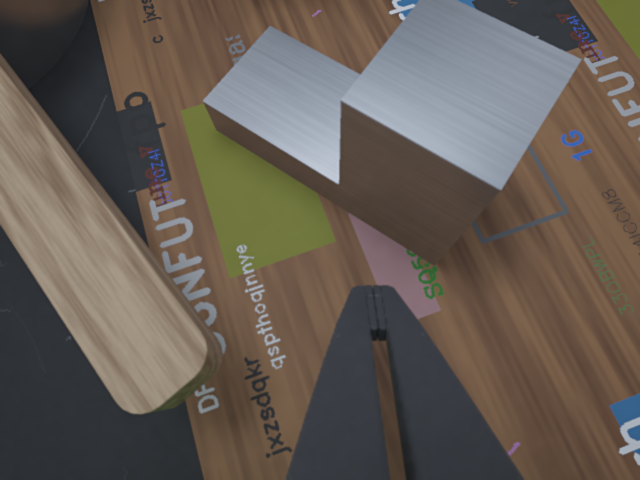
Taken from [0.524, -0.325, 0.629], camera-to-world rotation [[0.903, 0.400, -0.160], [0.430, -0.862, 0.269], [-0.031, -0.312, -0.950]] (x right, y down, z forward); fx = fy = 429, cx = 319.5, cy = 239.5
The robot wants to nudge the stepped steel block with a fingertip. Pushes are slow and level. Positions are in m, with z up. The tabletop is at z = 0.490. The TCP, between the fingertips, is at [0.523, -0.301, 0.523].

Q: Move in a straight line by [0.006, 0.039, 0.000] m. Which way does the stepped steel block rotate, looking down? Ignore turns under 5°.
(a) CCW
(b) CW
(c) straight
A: a

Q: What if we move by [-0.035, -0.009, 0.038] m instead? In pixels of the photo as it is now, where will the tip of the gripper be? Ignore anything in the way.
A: [185, 211]
